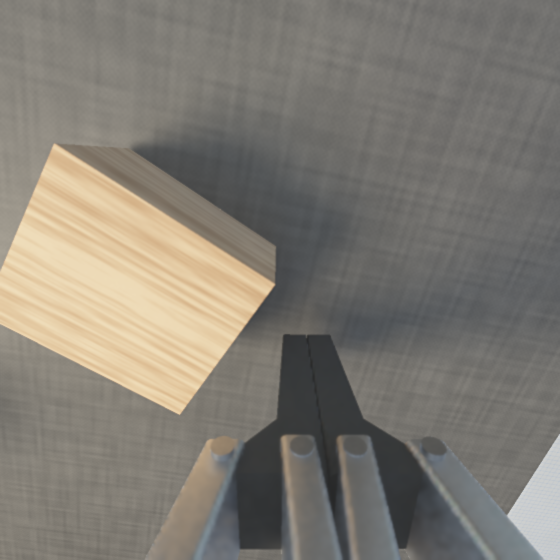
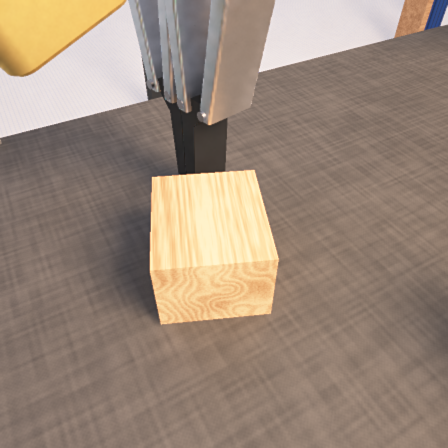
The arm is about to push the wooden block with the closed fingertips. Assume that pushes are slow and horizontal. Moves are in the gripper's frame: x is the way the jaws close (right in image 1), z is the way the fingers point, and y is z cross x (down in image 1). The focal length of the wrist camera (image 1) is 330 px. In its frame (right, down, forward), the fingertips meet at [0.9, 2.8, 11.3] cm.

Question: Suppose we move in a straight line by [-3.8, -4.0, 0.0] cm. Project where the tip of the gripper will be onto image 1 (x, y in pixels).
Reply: [184, 246]

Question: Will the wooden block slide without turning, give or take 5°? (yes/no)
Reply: no

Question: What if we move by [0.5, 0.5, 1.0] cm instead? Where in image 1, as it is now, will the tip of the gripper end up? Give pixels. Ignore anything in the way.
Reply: [315, 357]

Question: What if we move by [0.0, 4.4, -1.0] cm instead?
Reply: [303, 481]

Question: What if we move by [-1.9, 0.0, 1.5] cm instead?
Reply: [251, 338]
